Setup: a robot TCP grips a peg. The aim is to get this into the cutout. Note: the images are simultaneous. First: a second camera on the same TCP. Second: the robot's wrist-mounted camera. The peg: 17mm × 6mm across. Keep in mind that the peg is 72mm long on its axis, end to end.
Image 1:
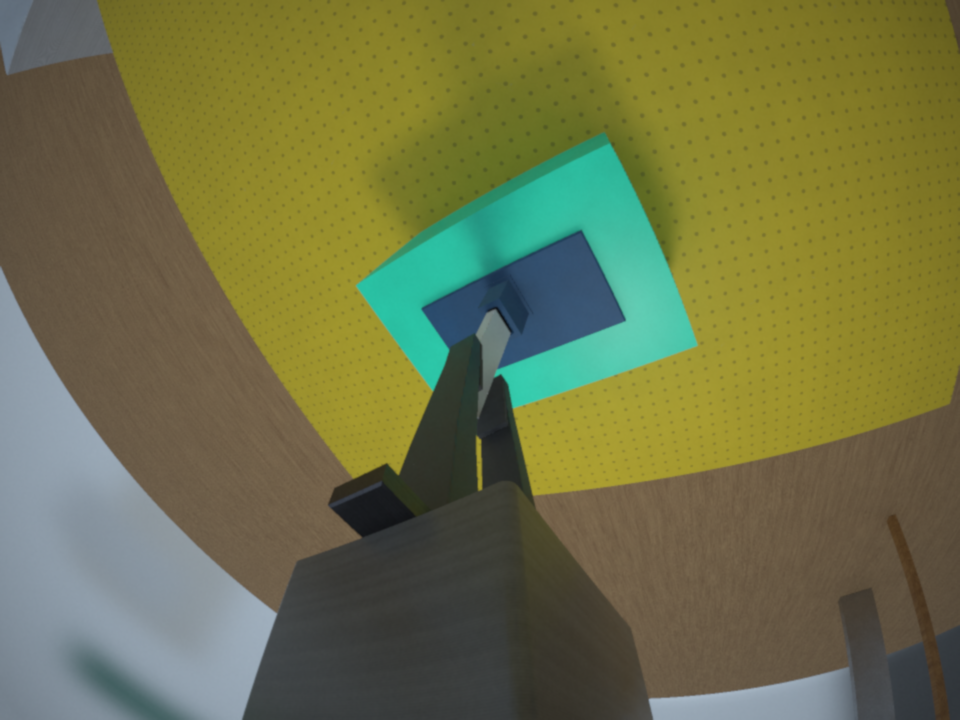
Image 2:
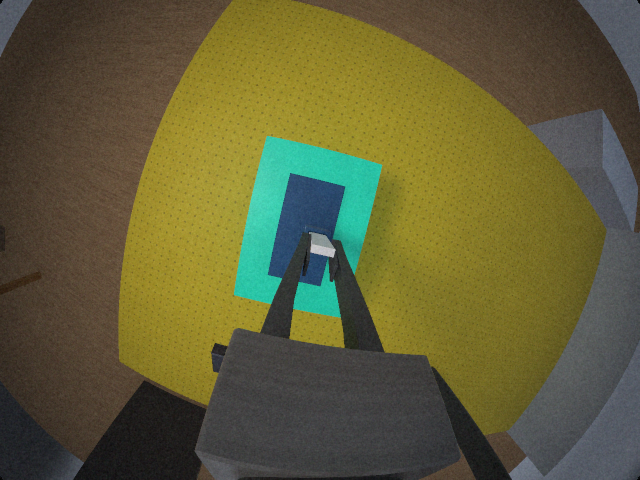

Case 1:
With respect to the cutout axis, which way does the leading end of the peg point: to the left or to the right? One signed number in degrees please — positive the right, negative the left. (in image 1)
0

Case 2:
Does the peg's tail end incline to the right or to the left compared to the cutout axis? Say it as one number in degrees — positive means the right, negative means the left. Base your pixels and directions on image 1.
0

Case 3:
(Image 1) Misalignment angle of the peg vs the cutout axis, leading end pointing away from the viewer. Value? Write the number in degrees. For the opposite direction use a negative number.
0

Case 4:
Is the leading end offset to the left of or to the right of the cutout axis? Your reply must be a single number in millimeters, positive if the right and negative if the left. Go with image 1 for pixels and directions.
-0.2
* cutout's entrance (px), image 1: [499, 322]
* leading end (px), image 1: [498, 323]
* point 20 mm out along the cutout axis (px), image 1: [491, 340]
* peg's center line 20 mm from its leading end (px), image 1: [490, 342]
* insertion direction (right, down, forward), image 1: [0.25, -0.55, 0.80]
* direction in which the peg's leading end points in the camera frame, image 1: [0.25, -0.55, 0.80]
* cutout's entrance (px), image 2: [317, 236]
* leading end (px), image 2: [317, 236]
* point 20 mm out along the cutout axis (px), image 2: [318, 239]
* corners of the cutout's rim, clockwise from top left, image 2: [309, 231], [326, 235], [324, 241], [307, 237]
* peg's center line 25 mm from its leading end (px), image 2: [318, 240]
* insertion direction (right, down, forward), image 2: [-0.07, -0.15, 0.99]
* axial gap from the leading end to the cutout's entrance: 1.6 mm
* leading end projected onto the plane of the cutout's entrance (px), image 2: [317, 236]
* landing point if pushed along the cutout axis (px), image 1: [499, 322]
